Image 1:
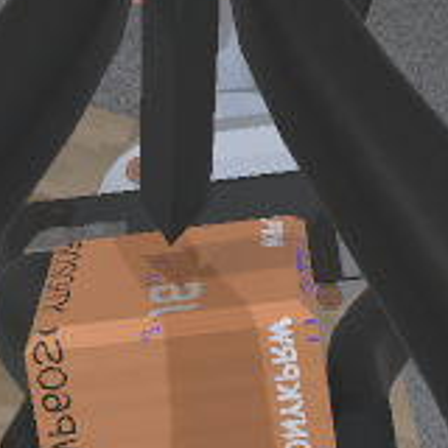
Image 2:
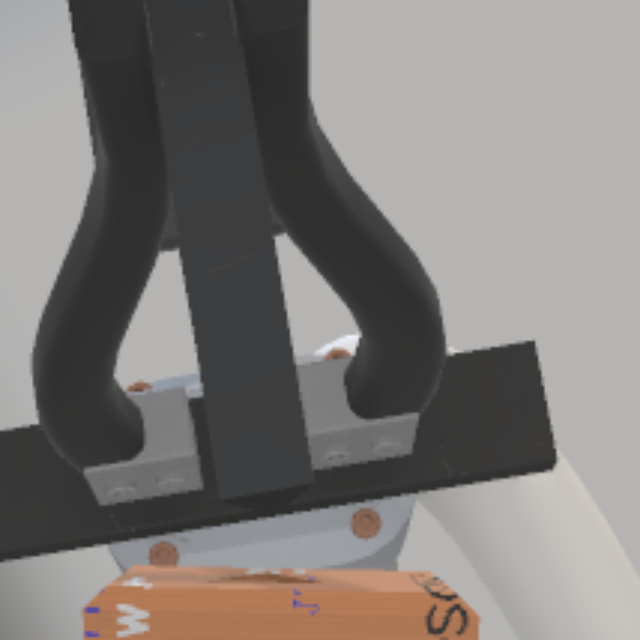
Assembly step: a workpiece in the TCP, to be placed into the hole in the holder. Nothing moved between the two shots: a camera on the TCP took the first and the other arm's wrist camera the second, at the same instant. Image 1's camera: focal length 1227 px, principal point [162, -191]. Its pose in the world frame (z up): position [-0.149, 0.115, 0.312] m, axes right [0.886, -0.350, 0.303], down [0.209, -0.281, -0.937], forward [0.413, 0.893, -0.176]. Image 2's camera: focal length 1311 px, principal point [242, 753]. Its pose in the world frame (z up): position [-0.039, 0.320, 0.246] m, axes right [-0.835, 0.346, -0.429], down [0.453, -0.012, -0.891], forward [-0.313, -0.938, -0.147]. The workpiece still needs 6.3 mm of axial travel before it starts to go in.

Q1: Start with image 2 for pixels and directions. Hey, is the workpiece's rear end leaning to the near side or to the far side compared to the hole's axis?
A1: Far side
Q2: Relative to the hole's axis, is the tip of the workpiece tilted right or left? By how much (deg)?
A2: 10° right
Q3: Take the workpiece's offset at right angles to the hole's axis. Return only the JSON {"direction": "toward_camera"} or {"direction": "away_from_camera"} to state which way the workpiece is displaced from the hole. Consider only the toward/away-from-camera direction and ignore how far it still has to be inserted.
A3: {"direction": "away_from_camera"}
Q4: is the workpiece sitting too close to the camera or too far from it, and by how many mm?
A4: too far from the camera, 1.5 mm
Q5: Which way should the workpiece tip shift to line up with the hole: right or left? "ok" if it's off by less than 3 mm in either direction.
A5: ok
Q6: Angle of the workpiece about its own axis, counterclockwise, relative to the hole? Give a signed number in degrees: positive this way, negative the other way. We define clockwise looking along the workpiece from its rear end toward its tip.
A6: -3
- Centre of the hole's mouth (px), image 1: [182, 263]
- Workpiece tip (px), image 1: [173, 215]
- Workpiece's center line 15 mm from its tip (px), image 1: [176, 106]
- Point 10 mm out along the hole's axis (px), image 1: [168, 176]
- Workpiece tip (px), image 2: [269, 500]
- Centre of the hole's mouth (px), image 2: [267, 578]
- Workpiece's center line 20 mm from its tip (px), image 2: [232, 272]
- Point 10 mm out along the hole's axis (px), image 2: [270, 453]
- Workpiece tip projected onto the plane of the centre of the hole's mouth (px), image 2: [267, 577]
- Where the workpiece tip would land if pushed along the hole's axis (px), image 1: [182, 270]
